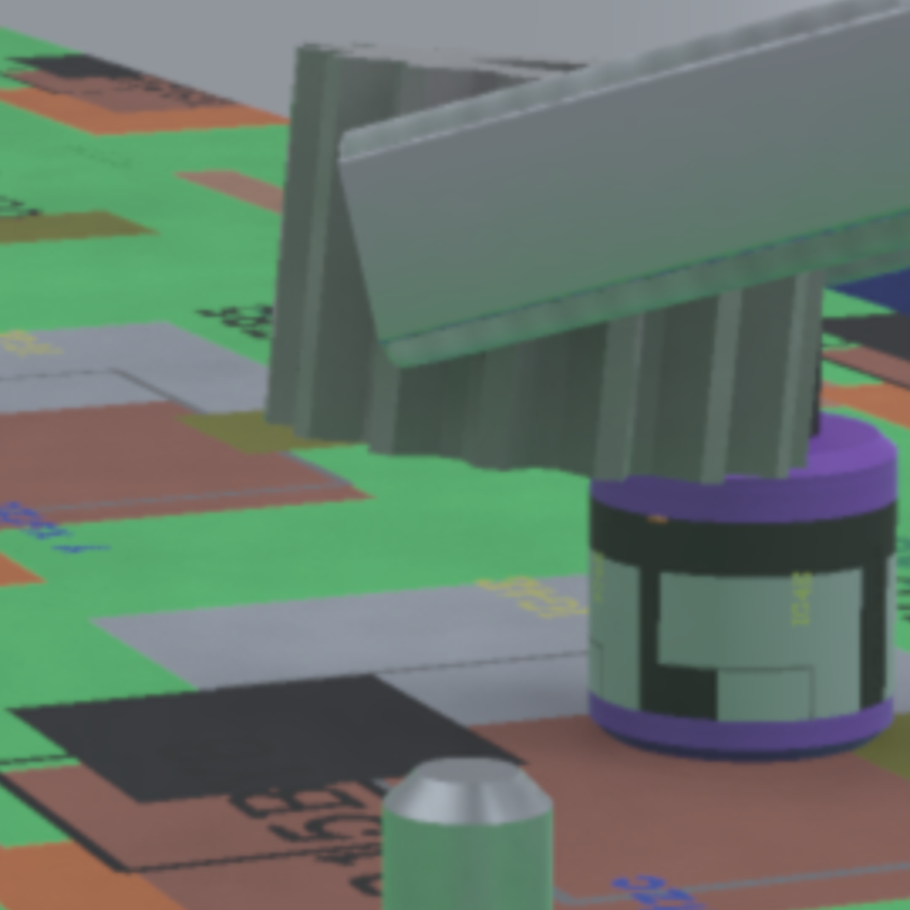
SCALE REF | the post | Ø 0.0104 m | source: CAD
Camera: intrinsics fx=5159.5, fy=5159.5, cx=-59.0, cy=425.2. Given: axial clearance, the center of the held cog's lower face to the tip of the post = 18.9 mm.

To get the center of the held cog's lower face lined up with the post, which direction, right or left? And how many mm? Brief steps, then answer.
Bottom at [533, 440], post at [467, 770]
Gap along the axis ≈ 18.9 mm
Pushed straight on, it lands at [532, 737]
Its miss has a component of 64.2 px right
Scale that way ≈ 16.25 px/mm
Offset = 64.2 / 16.25 = 4.0 mm
Final answer: 4.0 mm left
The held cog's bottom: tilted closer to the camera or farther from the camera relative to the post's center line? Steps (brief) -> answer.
If it were straight, the held cog would be seen about 79° from end-on
It's seen about 83° from end-on
Its top leans 83 - 79 = 4° farther from the camera, so its bottom points closer to the camera
Final answer: closer
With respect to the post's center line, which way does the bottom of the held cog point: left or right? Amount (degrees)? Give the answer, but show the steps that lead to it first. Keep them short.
Bottom at [533, 440]
20 mm back along its center line: [563, 119]
If it were straight, that would be at [534, 120]
The difference has a component of 29.0 px right
At about 16.4 px/mm, that's 29.0 / 16.4 = 1.8 mm
Its top leans asin(1.8 / 20) = 5° that way, so its bottom points left
Final answer: 5° left
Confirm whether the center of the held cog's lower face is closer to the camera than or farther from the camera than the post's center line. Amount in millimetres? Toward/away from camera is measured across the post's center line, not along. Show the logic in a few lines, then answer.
Bottom at [533, 440], post at [467, 770]
Gap along the axis ≈ 18.9 mm
Pushed straight on, it lands at [532, 737]
Its miss has a component of 34.3 px farther from the camera
Scale that way ≈ 4.04 px/mm
Offset = 34.3 / 4.04 = 8.5 mm
Final answer: 8.5 mm farther
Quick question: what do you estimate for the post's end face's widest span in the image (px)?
104
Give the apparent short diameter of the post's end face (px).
26
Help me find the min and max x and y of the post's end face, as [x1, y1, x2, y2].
[415, 757, 519, 783]
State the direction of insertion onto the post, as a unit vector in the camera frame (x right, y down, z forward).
[0.02, 0.98, 0.19]
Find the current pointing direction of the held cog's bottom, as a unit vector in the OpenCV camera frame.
[-0.08, 0.99, 0.12]
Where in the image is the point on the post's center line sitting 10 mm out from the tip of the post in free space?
[468, 611]
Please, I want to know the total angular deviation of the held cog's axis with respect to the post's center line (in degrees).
7
